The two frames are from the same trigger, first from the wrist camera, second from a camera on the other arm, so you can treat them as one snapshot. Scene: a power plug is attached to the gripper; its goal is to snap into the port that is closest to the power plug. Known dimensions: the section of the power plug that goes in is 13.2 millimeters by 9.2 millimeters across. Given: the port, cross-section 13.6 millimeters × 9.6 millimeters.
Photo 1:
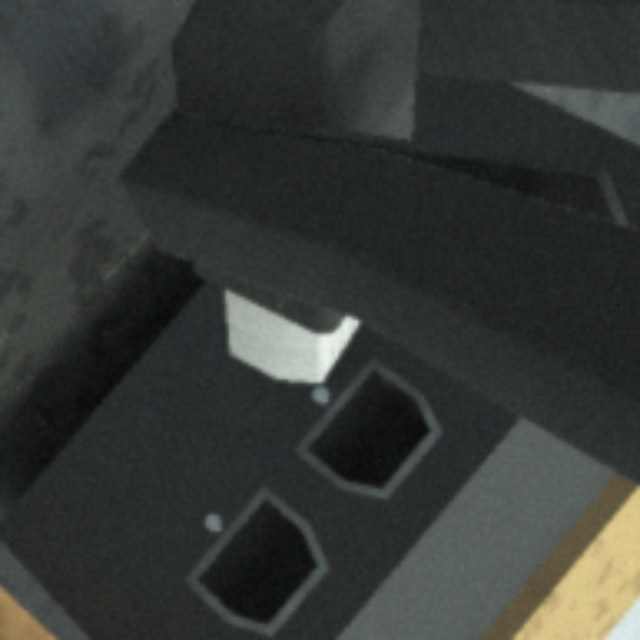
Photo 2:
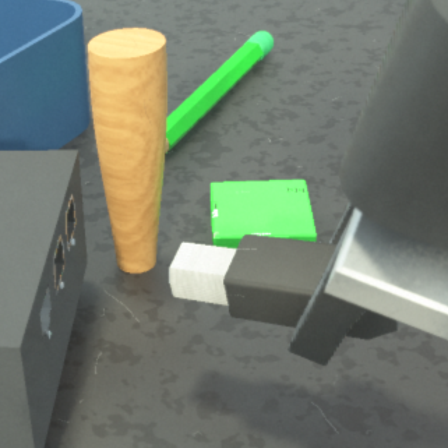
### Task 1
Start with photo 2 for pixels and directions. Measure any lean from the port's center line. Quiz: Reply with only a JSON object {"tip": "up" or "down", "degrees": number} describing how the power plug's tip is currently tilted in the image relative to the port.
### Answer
{"tip": "up", "degrees": 6.9}

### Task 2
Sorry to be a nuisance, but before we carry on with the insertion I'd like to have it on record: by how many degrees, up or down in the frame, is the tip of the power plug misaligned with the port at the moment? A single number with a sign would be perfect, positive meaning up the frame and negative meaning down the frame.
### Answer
+6.9°

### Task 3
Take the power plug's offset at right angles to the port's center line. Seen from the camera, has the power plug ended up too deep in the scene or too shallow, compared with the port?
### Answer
Too shallow

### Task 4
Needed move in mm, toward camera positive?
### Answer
-0.6 mm

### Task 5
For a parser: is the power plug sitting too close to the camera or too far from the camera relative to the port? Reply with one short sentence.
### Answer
It is too close to the camera.

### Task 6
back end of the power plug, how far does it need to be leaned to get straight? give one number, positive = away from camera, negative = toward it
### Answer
+18.2°

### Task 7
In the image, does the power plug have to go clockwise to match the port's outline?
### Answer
Yes.

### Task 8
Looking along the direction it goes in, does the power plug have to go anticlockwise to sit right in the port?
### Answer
No
